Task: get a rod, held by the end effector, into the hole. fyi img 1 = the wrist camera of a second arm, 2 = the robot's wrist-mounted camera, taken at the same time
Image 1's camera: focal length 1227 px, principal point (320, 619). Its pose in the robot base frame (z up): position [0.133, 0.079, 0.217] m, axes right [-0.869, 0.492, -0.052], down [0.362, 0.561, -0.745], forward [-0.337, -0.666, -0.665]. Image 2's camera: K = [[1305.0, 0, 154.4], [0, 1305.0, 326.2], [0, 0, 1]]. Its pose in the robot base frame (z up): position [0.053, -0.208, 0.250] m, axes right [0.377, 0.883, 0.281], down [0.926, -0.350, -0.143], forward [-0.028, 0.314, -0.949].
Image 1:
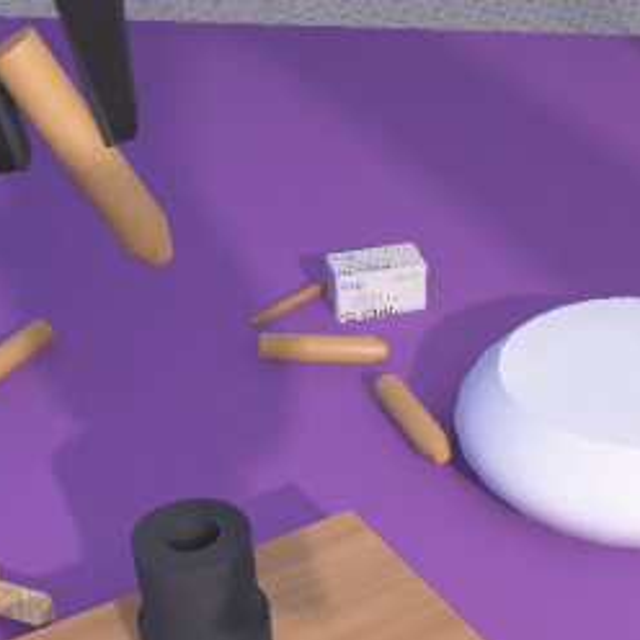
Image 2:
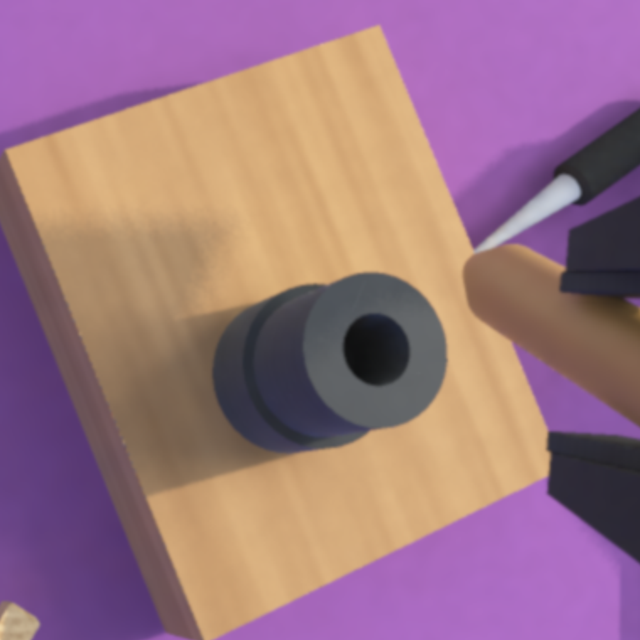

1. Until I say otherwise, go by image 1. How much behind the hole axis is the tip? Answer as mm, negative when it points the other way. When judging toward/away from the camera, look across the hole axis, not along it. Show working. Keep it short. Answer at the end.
Image 1: tip at (162, 258), hole at (191, 534)
Image 2: tip at (481, 270), hole at (376, 349)
Let g be the gap along the axis, d the offset away from image 1's camera, and s the offset to the right in image 1
s ≈ 2.5 mm
In image 1 it looks 51.1 mm out along the axis: 0.8 g + 0.6 d = 51.1
In image 2 it looks 14.1 mm out along the axis: 0.45 g - 0.87 d + 0.21 s = 14.1
Solving: g = 54.5 mm, d = 12.6 mm
=> 12.6
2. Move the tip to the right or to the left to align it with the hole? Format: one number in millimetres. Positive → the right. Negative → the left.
-2.5
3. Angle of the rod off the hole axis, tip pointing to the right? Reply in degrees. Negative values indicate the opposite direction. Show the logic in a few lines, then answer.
Tip at (162, 258)
30 mm back along its center line: (62, 118)
If it were straight, that would be at (138, 91)
The difference has a component of 80.2 px to the left
At about 5.94 px/mm, that's 80.2 / 5.94 = 13.5 mm
Its rear end leans asin(13.5 / 30) = 27° that way, so its tip points to the right
=> 27
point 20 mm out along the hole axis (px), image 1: (178, 453)
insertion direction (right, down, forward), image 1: [0.05, 0.74, 0.67]
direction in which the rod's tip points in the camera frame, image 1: [0.50, 0.62, 0.61]
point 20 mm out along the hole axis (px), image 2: (438, 332)
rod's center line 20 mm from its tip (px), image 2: (572, 325)
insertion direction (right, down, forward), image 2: [-0.28, 0.14, 0.95]
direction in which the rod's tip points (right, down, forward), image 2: [-0.24, -0.32, 0.92]
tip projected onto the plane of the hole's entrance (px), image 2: (300, 334)
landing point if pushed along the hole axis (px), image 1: (197, 496)
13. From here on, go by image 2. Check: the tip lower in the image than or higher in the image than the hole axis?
higher
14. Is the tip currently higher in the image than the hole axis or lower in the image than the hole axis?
higher
